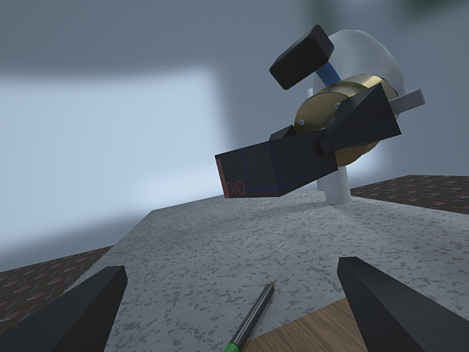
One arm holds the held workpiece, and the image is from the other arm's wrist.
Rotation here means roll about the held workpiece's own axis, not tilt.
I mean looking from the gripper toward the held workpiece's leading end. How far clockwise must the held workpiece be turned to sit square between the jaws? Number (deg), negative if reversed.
+7
